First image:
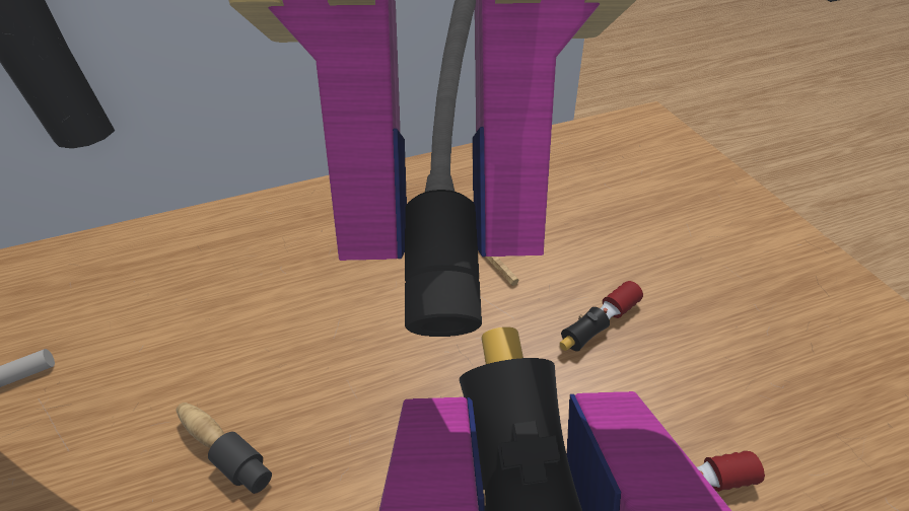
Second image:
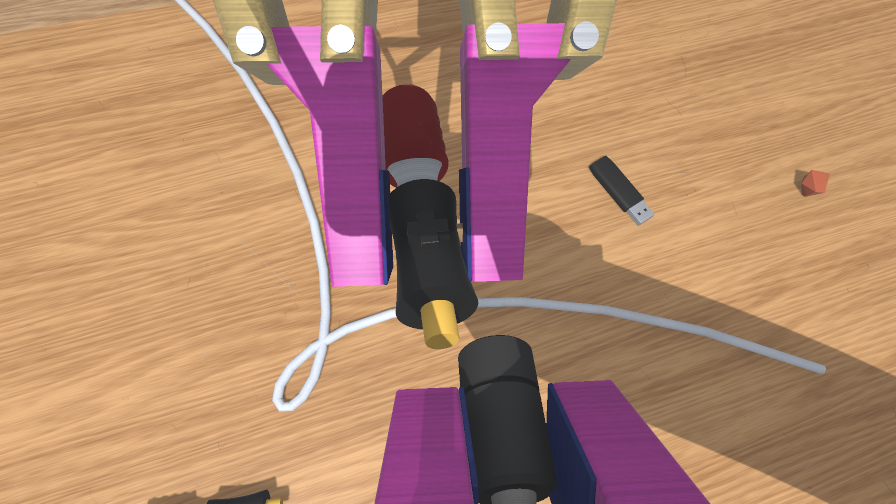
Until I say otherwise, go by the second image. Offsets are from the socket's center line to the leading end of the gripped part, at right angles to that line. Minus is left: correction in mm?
9.1 mm
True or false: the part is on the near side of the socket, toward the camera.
True
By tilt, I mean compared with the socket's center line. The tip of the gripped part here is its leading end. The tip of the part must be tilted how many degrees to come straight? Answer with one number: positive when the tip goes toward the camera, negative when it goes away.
+5°
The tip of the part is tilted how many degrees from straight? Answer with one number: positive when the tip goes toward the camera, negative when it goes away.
-5°
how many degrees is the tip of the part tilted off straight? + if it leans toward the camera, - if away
-5°
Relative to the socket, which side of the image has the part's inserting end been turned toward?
Right
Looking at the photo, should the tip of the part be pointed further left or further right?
It should be pointed further left.
